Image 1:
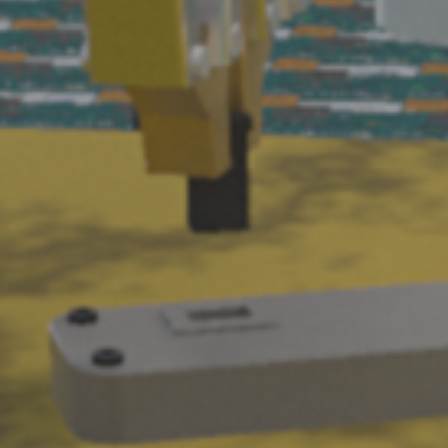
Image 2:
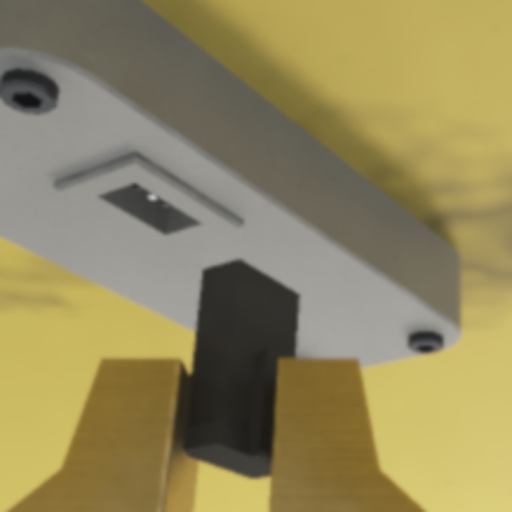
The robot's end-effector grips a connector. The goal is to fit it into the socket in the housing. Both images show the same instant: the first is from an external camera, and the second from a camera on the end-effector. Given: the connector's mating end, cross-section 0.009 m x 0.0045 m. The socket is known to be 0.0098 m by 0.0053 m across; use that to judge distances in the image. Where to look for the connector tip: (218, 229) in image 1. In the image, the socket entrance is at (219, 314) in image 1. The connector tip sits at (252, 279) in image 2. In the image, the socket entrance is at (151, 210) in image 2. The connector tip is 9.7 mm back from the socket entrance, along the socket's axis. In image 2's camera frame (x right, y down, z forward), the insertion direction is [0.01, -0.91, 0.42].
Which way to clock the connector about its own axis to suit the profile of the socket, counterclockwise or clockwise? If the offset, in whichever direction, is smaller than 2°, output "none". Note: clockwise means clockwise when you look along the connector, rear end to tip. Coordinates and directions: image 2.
none
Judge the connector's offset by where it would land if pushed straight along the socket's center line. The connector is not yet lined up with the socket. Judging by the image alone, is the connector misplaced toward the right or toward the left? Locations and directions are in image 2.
Toward the right
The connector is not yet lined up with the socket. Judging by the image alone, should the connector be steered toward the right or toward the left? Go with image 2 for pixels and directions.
Toward the left
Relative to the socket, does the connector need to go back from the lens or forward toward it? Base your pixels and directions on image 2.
Back from the lens, 6.7 mm.
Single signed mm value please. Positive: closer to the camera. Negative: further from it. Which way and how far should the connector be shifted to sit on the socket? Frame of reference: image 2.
-6.7
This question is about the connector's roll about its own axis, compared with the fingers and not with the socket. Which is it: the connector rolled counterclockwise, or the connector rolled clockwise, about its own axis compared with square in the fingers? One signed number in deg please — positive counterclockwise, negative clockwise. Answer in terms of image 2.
+31
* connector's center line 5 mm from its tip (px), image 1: (217, 198)
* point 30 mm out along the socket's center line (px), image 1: (216, 121)
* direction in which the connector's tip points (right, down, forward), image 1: [0.00, 0.95, 0.33]
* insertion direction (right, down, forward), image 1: [0.00, 0.95, 0.32]
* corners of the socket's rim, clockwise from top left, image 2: (96, 196), (135, 182), (202, 223), (165, 235)
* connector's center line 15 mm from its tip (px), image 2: (238, 431)
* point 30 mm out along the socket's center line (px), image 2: (111, 500)
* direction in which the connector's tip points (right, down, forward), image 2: [0.01, -0.91, 0.42]
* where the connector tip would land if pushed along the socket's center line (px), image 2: (260, 191)
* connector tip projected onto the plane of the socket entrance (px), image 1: (219, 289)
